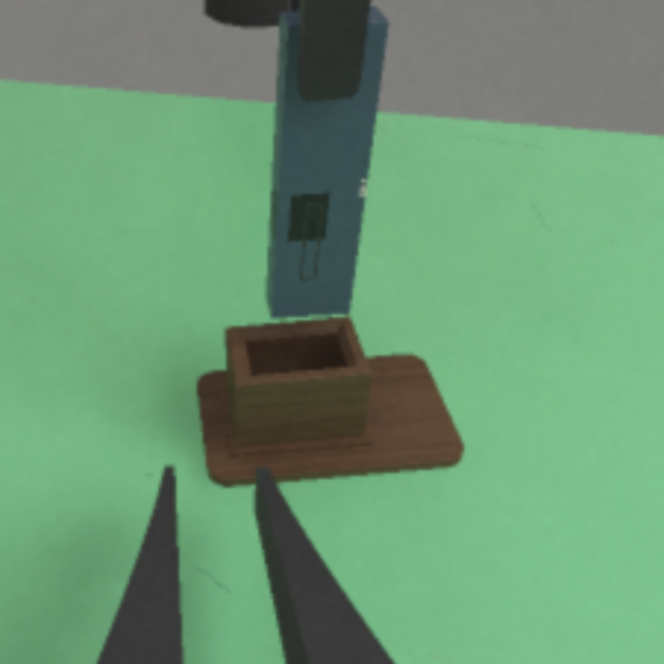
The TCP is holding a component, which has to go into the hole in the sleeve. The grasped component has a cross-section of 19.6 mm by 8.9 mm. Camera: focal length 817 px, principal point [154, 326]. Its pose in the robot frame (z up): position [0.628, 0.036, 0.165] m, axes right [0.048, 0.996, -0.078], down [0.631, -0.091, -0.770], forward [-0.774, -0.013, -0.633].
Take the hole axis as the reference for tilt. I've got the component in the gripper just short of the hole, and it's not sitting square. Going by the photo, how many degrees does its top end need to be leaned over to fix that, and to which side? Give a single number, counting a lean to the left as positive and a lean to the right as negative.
2°

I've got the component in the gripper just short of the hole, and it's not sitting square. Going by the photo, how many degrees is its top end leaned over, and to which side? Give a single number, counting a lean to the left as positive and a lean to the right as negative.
-2°

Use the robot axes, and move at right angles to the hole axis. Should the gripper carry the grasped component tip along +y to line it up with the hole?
no

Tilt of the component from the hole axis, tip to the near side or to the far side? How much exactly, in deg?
near side, 1°

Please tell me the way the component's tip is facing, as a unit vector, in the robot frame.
[0.01, -0.04, -1.00]

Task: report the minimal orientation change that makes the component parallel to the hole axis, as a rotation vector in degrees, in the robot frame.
[2, 0, 0]

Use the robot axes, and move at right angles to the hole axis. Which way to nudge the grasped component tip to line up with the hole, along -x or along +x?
+x

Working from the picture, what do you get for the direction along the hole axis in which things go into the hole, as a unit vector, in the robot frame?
[0.00, 0.00, -1.00]

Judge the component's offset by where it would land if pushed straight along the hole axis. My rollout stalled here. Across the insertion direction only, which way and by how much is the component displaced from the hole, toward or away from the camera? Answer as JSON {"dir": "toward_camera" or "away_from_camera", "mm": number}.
{"dir": "away_from_camera", "mm": 6.8}

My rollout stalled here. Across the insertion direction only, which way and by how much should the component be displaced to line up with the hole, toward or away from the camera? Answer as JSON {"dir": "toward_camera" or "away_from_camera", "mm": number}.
{"dir": "toward_camera", "mm": 6.8}

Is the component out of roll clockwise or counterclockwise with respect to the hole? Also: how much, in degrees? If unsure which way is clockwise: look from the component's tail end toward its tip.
0°

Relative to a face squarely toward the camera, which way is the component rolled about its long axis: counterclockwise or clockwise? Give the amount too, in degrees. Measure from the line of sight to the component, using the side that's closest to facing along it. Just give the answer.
counterclockwise, 14°
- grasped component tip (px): [306, 306]
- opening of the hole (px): [295, 348]
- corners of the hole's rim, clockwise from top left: [244, 335], [336, 327], [348, 361], [251, 370]
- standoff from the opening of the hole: 8.4 mm
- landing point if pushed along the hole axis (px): [305, 331]
